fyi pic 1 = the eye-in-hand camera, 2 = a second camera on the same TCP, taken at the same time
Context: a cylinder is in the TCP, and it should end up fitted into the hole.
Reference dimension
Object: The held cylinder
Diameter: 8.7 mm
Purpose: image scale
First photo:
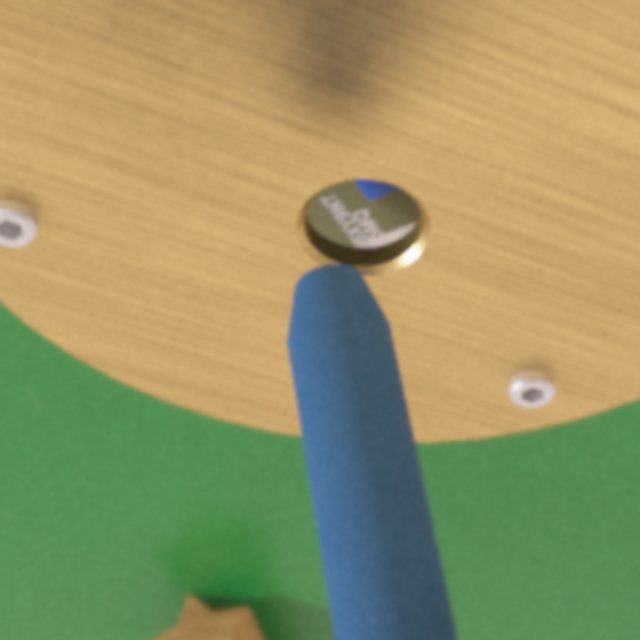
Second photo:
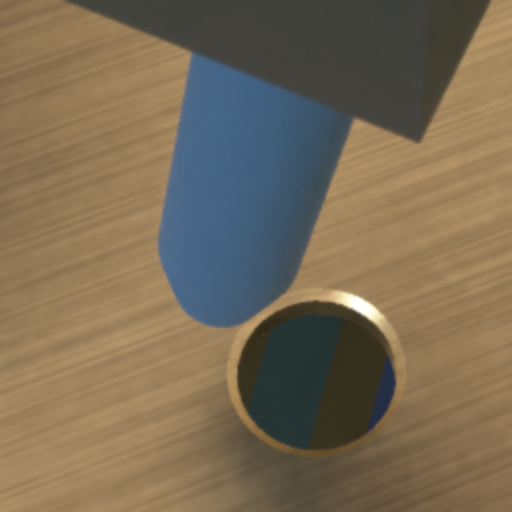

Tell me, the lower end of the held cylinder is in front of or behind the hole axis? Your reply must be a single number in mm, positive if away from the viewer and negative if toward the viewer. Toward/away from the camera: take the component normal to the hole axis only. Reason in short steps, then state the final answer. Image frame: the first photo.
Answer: The first photo: tip at [329, 285], hole at [363, 229]
The second photo: tip at [220, 284], hole at [316, 371]
Let g be the gap along the axis, d the offset away from the first photo's camera, and s the offset to the right in the first photo
s ≈ -2.9 mm
In the first photo it looks 4.7 mm out along the axis: 0.7 g + 0.72 d + 0.01 s = 4.7
In the second photo it looks 6.0 mm out along the axis: 0.35 g - 0.7 d + 0.63 s = 6.0
Solving: g = 12.1 mm, d = -5.2 mm
=> -5.2
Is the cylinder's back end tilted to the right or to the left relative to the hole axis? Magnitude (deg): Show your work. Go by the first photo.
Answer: Tip at [329, 285]
20 mm back along its center line: [368, 491]
If it were straight, that would be at [324, 479]
The difference has a component of 44.2 px to the right
At about 13.06 px/mm, that's 44.2 / 13.06 = 3.4 mm
Its back end leans asin(3.4 / 20) = 10° that way, so its tip points to the left
=> 10° right
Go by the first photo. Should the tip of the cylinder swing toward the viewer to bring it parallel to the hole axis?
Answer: No
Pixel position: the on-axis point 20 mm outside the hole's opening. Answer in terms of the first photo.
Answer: [362, 396]
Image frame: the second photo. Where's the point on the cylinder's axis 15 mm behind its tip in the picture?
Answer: [251, 167]
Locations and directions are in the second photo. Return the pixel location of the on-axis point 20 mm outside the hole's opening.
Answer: [306, 253]
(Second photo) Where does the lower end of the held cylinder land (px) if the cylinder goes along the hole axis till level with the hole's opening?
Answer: [234, 352]
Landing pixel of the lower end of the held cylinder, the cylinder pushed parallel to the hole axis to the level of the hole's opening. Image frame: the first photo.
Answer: [331, 187]
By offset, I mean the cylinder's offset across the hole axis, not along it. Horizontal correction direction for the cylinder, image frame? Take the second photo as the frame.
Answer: right
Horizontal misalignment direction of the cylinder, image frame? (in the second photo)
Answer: left
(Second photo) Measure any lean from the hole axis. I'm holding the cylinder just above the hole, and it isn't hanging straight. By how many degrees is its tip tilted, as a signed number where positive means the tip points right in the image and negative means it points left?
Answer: -12°
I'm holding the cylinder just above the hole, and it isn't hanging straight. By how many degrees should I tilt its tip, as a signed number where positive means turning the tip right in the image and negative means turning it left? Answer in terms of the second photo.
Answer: 12°
